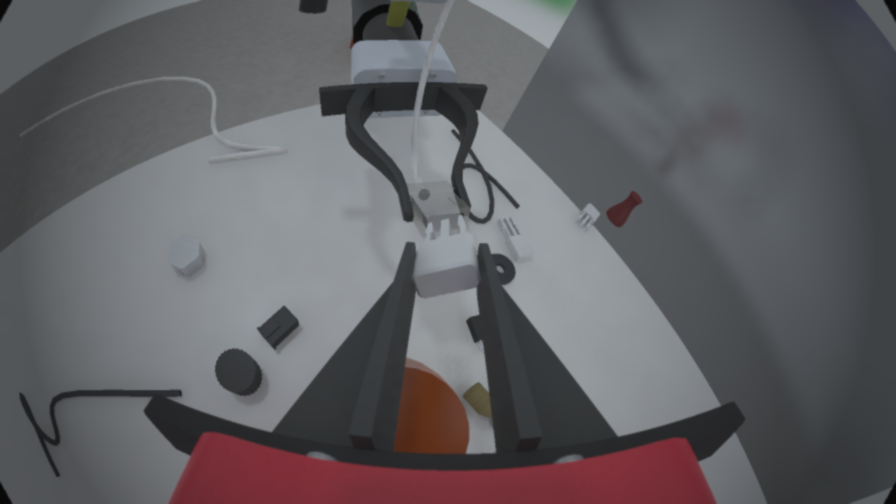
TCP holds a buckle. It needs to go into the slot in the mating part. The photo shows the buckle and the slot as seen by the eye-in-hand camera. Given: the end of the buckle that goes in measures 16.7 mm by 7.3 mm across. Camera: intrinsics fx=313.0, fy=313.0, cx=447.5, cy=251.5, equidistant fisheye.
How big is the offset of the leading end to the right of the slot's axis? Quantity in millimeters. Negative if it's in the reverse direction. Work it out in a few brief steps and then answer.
Leading end at (447, 226), slot at (446, 222)
Gap along the axis ≈ 8.1 mm
Pushed straight in, it lands at (441, 219)
Its miss has a component of 4.6 px to the left
Scale that way ≈ 2.09 px/mm
Offset = 4.6 / 2.09 = 2.2 mm
=> -2.2
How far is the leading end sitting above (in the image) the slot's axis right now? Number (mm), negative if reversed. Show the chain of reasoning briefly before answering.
Leading end at (447, 226), slot at (446, 222)
Gap along the axis ≈ 8.1 mm
Pushed straight in, it lands at (441, 219)
Its miss has a component of 3.7 px toward the top of the picture
Scale that way ≈ 1.98 px/mm
Offset = 3.7 / 1.98 = 1.9 mm
=> 1.9
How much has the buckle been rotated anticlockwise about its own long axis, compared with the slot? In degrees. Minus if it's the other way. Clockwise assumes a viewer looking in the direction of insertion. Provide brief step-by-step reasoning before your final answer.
Across its leading end, its midline runs from (430, 230) to (463, 222)
Matched to the slot, that would run from (429, 226) to (464, 227)
So it's rolled about 15° anticlockwise
=> 15
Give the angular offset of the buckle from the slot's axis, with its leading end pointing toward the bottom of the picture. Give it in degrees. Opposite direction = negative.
4
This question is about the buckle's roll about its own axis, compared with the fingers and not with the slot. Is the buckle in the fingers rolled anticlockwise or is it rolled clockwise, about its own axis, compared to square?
anticlockwise
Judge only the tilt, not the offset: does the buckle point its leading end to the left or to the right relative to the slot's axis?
right
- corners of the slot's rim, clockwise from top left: (427, 216), (464, 212), (463, 228), (427, 232)
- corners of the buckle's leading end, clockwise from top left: (428, 223), (462, 215), (465, 230), (432, 238)
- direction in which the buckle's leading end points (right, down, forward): [0.00, -0.44, 0.90]
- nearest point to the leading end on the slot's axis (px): (451, 229)
